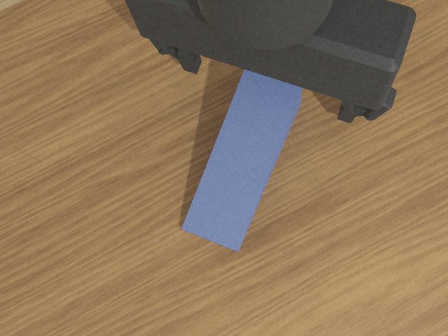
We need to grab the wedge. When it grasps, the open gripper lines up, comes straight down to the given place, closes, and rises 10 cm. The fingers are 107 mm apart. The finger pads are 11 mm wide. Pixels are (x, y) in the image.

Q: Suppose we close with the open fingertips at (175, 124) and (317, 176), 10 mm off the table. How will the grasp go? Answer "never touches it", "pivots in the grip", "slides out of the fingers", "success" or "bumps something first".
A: success
